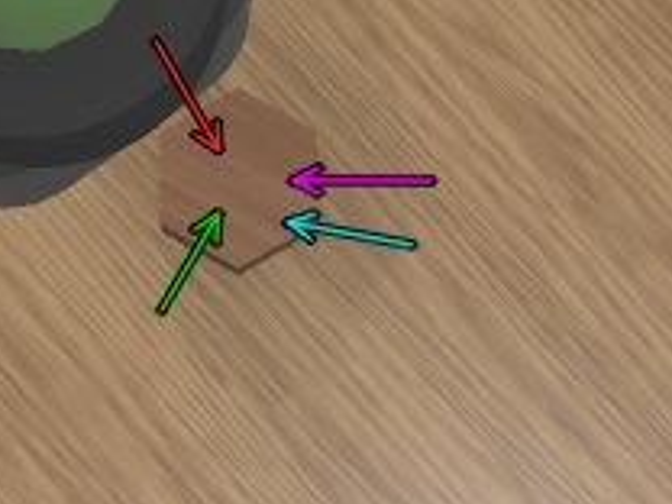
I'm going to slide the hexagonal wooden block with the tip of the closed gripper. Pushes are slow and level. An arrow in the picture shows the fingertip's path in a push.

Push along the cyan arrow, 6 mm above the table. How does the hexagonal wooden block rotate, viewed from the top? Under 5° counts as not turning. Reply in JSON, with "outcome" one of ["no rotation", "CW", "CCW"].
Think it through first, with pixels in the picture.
The push goes from (412, 244) to (288, 222).
In the picture, it goes mostly left.
The center of mass is at (238, 183).
The push's line passes below the center of mass.
Pushing left, below the center of mass, turns it clockwise.
Answer: {"outcome": "CW"}
